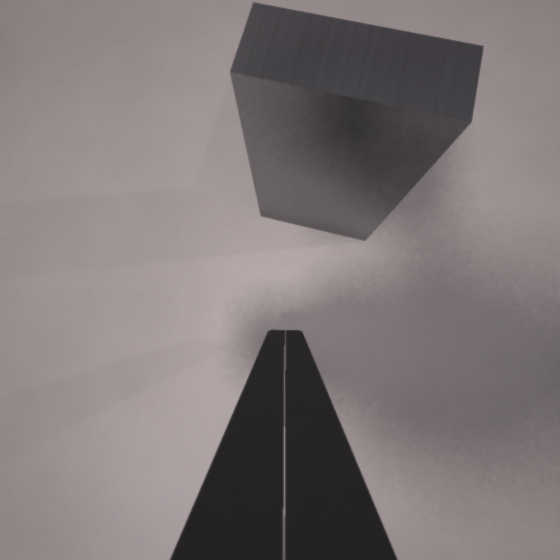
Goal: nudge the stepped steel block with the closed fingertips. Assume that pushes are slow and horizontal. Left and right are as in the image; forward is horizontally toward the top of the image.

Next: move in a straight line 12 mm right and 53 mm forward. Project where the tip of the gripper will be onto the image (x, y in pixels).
(315, 192)

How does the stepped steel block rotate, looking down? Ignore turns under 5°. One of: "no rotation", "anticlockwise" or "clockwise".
no rotation
